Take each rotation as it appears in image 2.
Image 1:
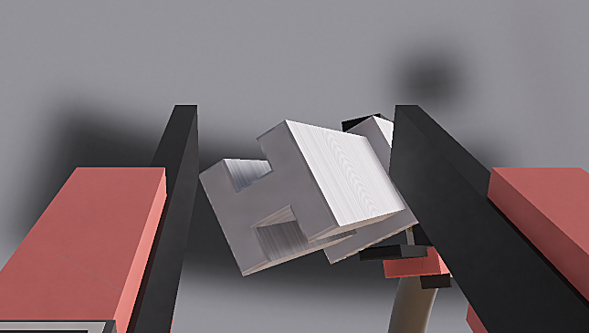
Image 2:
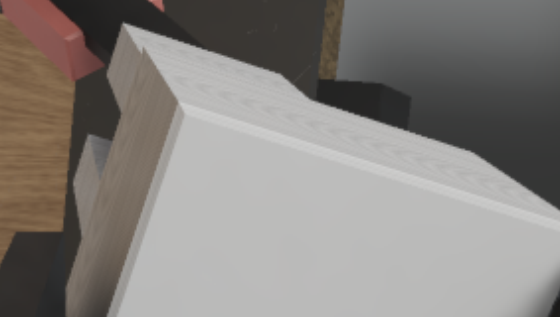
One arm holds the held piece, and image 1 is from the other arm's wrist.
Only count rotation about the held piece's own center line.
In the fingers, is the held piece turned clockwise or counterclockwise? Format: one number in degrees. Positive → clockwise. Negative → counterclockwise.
18.7
